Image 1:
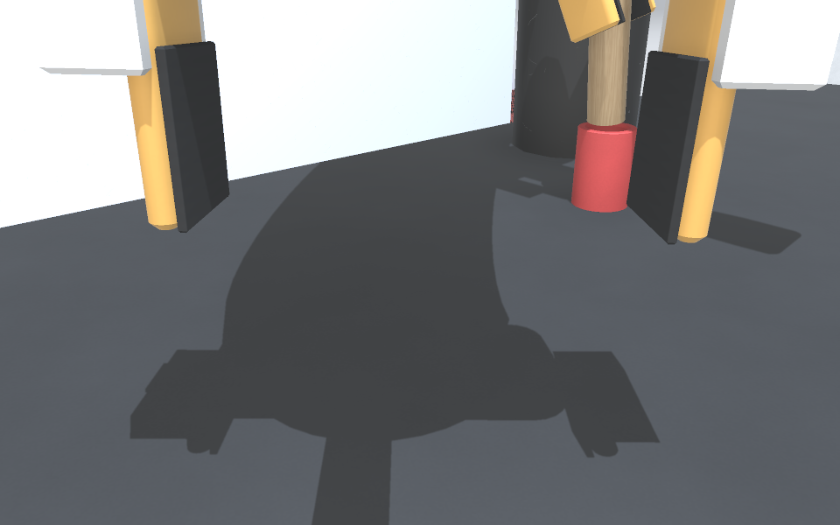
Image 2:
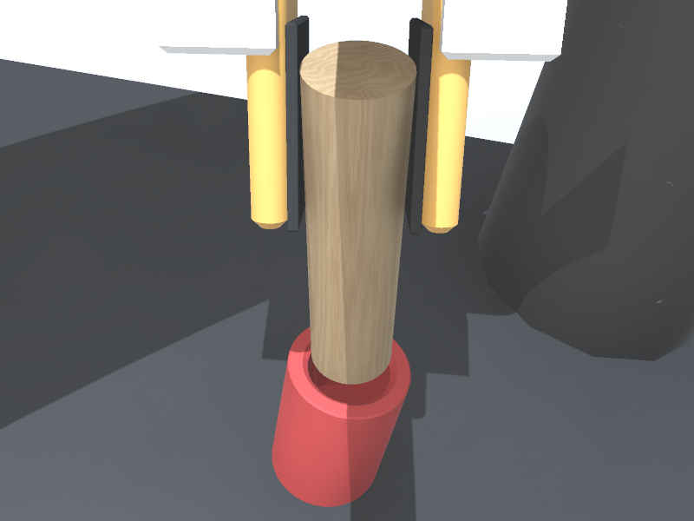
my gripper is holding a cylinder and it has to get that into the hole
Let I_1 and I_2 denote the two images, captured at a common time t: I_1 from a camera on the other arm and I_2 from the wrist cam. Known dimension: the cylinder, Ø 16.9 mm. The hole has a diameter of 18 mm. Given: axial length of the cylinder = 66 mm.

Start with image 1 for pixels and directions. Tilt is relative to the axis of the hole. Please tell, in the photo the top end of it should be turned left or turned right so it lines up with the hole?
right
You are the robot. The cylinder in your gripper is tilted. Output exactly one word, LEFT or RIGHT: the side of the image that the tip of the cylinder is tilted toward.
RIGHT
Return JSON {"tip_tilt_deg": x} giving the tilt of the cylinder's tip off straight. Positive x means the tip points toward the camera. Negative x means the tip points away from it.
{"tip_tilt_deg": -8}
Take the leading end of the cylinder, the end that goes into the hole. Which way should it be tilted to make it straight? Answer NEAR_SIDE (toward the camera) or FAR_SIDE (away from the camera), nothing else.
NEAR_SIDE
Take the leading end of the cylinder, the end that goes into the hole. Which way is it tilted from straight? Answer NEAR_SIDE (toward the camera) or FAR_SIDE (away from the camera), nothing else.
FAR_SIDE
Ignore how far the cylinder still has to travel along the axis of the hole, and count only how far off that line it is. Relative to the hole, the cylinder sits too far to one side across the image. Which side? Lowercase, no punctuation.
left
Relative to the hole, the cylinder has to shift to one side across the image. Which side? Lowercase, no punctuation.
right
